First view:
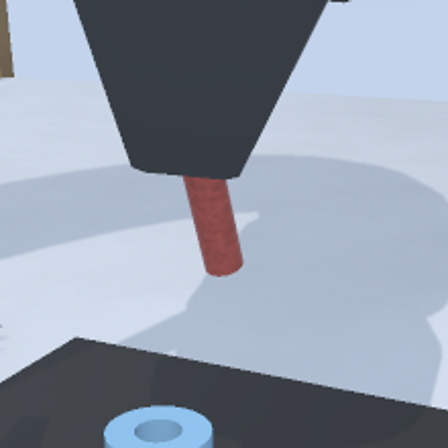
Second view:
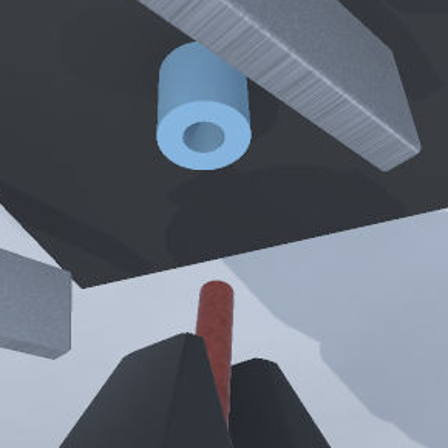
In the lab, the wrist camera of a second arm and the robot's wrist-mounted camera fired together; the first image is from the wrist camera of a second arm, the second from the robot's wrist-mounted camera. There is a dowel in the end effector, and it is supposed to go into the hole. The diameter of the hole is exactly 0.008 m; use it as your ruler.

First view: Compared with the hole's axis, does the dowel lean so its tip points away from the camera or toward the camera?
Away
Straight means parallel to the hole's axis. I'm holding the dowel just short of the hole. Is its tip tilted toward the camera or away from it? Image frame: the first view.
Away from the camera.
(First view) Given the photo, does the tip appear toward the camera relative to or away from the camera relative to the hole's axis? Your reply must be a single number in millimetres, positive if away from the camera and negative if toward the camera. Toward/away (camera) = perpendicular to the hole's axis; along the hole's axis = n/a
12.8
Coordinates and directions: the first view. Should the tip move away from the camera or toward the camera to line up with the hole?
Toward
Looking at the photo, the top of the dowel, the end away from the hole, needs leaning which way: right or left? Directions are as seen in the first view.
right
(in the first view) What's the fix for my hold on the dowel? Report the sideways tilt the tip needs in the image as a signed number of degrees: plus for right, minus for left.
-11°
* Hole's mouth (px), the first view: [158, 430]
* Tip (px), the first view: [224, 264]
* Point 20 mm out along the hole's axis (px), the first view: [152, 316]
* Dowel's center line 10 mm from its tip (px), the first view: [212, 213]
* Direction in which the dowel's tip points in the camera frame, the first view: [0.20, 0.75, 0.63]
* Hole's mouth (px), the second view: [203, 137]
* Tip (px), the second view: [216, 294]
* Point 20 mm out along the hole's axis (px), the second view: [205, 221]
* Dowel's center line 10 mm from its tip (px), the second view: [214, 329]
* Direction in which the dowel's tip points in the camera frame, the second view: [0.07, -0.60, 0.80]
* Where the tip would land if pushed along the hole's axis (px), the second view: [213, 197]
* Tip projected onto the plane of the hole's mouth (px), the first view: [225, 393]
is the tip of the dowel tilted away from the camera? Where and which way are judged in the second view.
yes
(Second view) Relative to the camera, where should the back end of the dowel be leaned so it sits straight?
Away from the camera
